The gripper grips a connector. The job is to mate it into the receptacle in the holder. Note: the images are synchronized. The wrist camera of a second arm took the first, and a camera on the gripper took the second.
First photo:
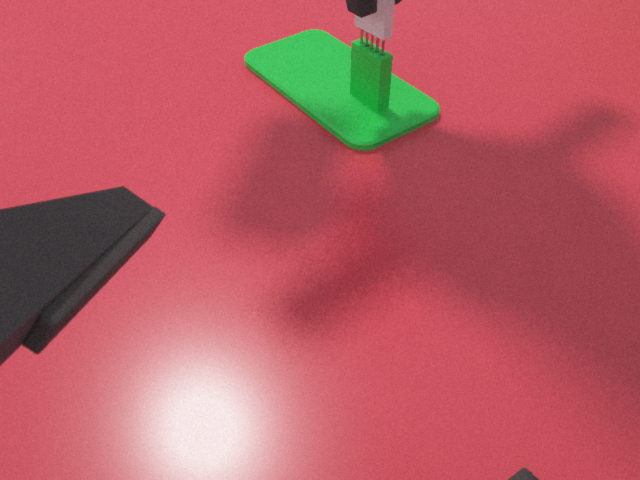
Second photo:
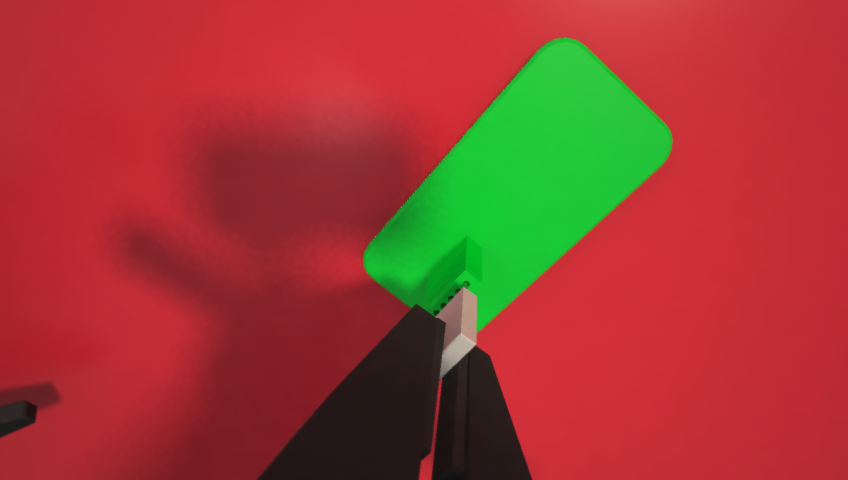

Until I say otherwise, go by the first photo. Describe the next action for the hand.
Roll the connector 3° clockwise, as seen from its tail end. Then slide it straight in.
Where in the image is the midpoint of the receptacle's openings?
x=371, y=48
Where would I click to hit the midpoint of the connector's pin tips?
x=371, y=47
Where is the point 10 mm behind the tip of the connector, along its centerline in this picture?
x=373, y=18
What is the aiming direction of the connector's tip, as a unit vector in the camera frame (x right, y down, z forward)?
[0.01, 0.70, 0.72]
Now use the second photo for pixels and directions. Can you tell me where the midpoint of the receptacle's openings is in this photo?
x=451, y=299
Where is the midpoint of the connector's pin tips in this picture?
x=451, y=299
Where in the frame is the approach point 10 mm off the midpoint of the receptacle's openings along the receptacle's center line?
x=448, y=323
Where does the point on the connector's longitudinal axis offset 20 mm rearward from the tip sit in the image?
x=445, y=353
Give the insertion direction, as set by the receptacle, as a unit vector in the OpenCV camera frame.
[0.10, -0.39, 0.91]
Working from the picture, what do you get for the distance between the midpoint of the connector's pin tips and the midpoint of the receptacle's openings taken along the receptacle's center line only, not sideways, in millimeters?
0.2 mm
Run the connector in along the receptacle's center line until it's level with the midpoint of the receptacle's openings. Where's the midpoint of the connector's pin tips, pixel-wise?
x=451, y=298
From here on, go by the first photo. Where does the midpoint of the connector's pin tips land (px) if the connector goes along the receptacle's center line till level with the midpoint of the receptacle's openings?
x=371, y=48
